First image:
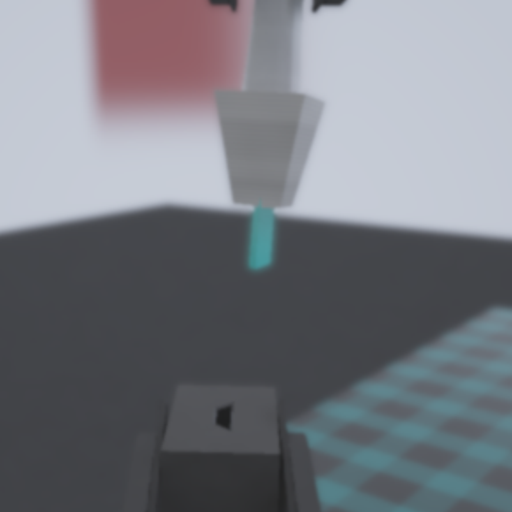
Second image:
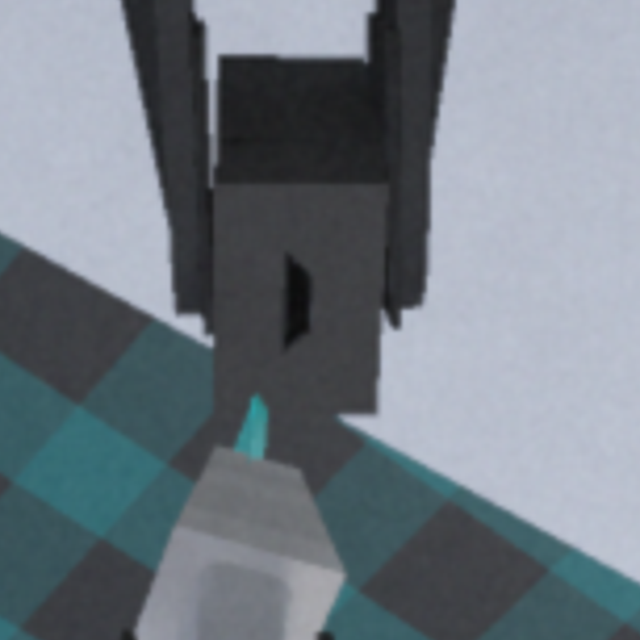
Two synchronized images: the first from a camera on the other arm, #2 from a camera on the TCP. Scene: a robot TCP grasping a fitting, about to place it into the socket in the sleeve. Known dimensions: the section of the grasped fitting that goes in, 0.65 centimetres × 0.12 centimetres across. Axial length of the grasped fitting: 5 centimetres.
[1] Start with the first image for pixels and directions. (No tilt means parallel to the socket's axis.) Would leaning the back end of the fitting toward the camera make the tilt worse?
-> No
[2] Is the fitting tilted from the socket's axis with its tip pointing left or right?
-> Left
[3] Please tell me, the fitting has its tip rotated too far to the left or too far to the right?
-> Too far to the left.
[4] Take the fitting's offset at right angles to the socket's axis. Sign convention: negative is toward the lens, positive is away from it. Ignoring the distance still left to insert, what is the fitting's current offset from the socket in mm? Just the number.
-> 1
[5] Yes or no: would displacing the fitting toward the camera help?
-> Yes
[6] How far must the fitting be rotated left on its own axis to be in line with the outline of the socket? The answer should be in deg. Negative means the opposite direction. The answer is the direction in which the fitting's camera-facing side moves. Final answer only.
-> -17
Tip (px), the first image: (258, 266)
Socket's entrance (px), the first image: (223, 415)
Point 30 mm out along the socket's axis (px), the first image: (226, 177)
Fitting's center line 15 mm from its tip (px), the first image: (268, 141)
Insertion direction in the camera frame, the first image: [-0.01, 0.98, 0.22]
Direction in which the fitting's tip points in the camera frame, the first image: [-0.07, 0.99, 0.14]
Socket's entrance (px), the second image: (298, 303)
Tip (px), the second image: (250, 430)
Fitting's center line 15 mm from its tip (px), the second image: (238, 563)
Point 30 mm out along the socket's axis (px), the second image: (313, 503)
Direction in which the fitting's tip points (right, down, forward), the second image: [0.06, -0.53, 0.85]
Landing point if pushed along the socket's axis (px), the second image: (248, 310)
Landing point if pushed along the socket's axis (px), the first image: (255, 414)
